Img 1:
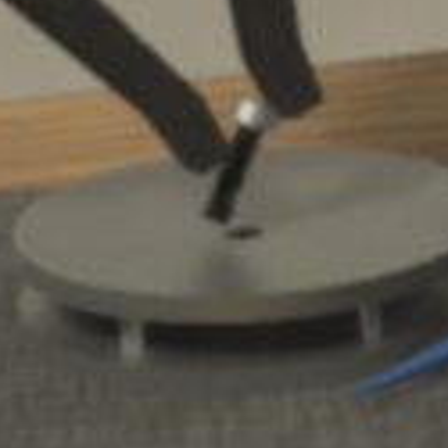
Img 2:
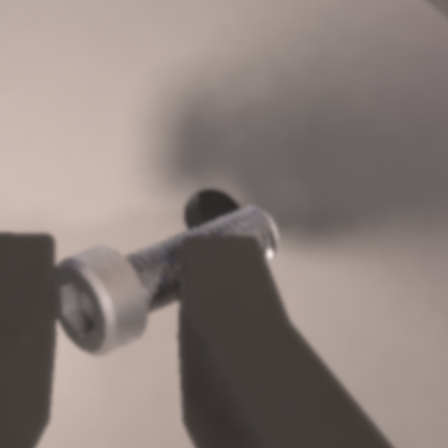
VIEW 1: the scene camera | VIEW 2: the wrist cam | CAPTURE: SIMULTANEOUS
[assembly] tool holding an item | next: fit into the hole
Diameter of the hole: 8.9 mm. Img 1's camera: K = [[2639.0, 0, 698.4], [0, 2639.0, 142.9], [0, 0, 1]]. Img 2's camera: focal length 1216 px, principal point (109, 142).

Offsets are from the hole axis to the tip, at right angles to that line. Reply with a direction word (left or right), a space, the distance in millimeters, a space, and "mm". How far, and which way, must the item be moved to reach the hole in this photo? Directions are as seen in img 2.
left 7.7 mm
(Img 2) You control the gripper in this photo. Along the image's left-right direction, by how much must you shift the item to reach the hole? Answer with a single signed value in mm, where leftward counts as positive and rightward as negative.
+7.7 mm
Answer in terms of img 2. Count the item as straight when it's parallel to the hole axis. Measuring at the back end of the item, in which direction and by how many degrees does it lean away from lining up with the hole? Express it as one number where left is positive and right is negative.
+28°
